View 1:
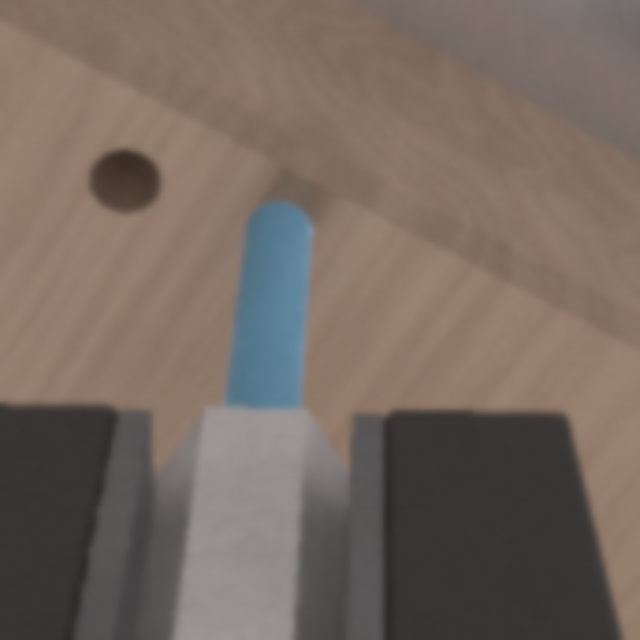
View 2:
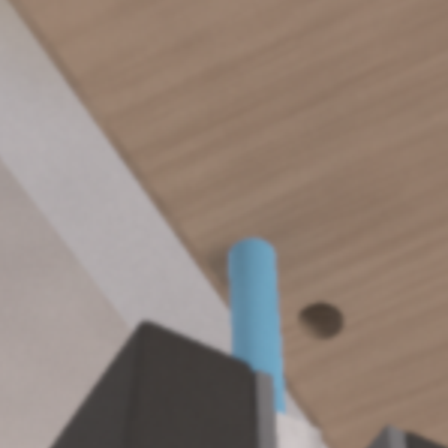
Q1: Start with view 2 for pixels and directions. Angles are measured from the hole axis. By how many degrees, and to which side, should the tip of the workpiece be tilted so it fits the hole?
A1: 2° to the right
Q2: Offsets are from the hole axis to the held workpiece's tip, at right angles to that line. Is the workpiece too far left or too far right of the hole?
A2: left
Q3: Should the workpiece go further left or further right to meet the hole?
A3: right
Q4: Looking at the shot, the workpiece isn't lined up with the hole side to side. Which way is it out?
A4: Left
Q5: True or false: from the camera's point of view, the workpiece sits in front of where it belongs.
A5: True
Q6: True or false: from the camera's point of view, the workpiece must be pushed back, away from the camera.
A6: True
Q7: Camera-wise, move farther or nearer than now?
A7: Farther
